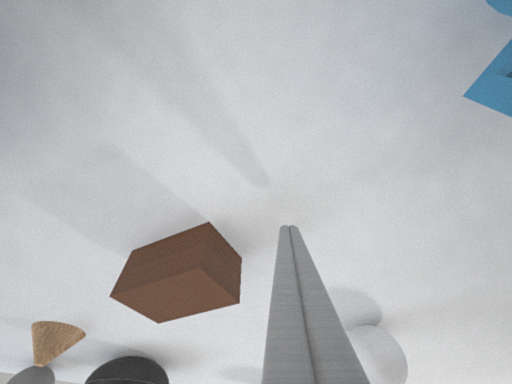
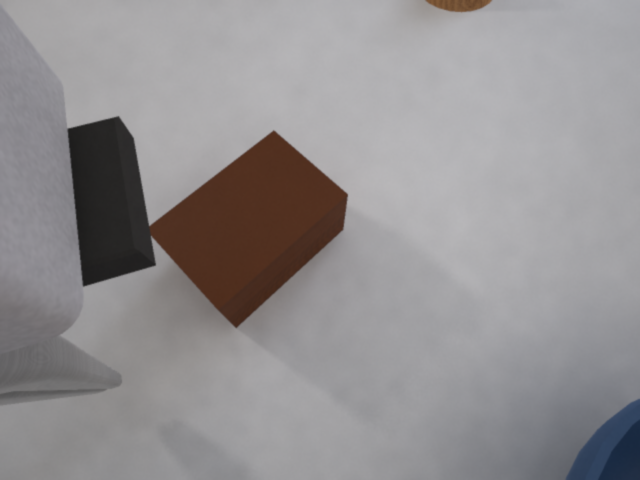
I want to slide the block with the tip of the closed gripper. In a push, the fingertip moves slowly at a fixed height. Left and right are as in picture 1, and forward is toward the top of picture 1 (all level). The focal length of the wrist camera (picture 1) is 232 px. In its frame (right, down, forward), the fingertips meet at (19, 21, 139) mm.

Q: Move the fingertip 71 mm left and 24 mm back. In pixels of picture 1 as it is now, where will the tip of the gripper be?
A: (177, 252)

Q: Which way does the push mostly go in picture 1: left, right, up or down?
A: left

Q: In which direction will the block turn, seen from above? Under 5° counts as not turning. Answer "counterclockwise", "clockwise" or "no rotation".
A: counterclockwise

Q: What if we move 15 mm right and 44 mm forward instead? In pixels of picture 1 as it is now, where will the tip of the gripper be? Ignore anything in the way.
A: (327, 165)

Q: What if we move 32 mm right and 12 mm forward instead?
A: (346, 212)
